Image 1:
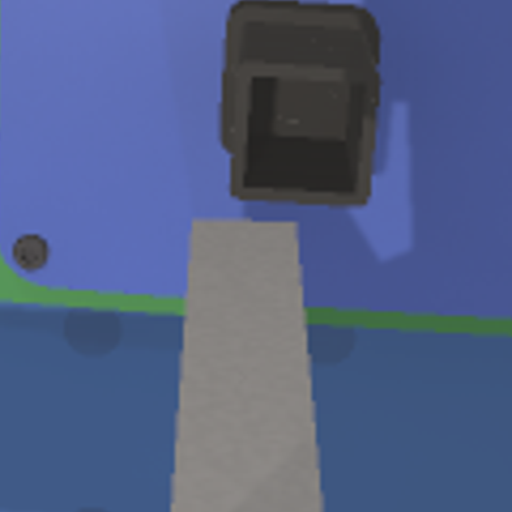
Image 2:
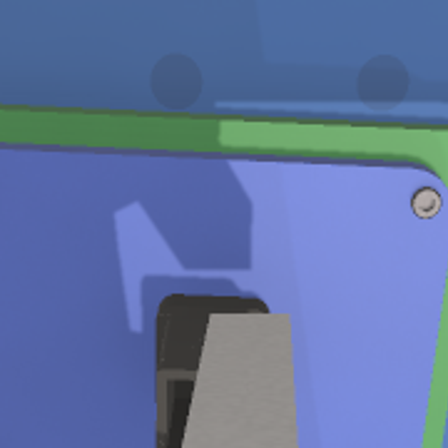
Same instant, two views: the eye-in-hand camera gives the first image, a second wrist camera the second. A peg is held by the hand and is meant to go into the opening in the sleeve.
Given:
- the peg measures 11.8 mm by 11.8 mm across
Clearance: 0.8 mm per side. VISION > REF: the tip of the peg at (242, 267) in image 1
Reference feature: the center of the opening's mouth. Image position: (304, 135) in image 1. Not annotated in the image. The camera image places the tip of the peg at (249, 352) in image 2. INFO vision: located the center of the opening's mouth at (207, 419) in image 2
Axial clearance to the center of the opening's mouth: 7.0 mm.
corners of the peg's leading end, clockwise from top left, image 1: (191, 219), (295, 221), (291, 314), (190, 312)
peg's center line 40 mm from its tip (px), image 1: (243, 454)
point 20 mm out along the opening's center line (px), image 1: (309, 185)
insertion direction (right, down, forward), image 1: [0.03, -0.25, 0.97]
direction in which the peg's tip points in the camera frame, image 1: [0.01, -0.33, 0.94]
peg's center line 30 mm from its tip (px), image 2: (245, 417)
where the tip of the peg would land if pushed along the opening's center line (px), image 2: (249, 336)
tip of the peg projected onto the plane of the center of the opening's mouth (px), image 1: (243, 247)
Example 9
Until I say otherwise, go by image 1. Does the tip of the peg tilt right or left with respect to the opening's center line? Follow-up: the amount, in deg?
left, 1 degree
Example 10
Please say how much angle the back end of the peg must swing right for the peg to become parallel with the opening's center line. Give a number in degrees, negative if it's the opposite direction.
-1
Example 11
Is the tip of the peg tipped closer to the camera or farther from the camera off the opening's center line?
closer
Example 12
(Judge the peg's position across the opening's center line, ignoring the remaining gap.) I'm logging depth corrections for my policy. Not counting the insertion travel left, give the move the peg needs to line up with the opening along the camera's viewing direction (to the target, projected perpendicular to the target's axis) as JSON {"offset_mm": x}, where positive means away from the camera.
{"offset_mm": -13.6}
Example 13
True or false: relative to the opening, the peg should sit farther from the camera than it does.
False
